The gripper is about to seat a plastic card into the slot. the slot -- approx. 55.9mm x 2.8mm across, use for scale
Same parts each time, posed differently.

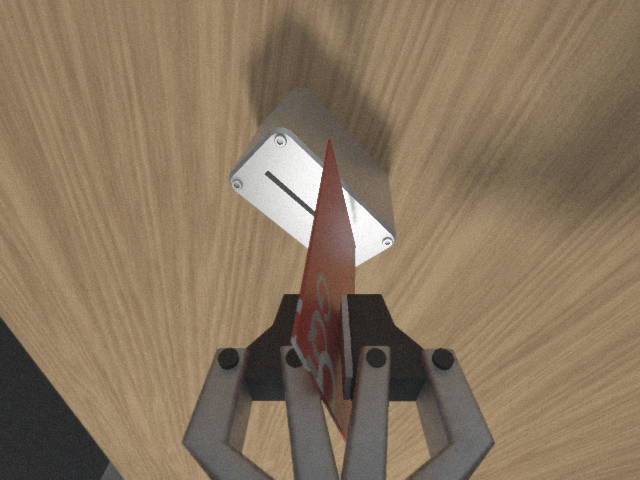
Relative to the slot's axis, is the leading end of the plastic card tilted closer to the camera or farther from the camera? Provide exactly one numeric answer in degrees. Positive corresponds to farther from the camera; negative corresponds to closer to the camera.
0

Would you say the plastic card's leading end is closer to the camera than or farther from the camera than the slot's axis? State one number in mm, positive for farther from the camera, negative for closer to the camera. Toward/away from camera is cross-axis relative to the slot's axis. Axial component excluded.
-15.5
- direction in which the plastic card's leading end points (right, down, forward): [0.10, -0.65, 0.76]

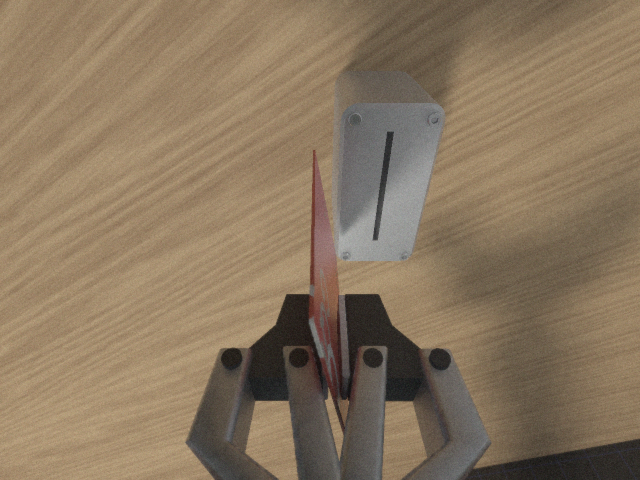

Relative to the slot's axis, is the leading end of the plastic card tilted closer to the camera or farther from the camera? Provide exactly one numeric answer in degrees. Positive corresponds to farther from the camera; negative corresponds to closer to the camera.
3
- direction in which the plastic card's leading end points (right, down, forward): [-0.01, -0.57, 0.82]

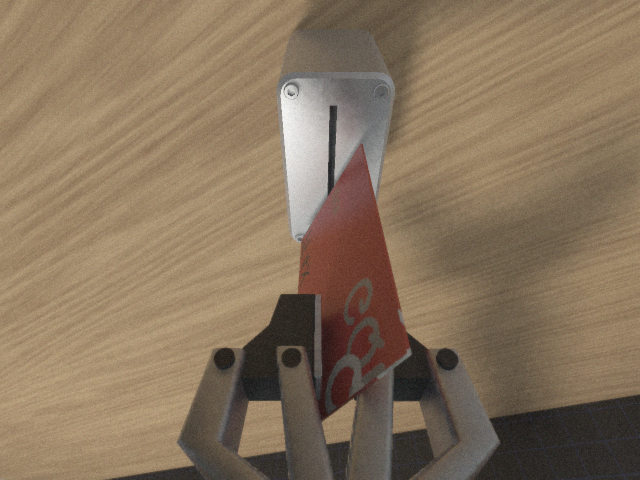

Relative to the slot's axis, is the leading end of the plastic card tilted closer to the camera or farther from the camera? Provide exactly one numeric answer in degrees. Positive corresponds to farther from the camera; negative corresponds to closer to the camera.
4

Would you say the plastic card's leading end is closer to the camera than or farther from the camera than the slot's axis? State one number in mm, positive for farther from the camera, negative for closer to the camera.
8.8
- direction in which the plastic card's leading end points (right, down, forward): [0.00, -0.66, 0.75]
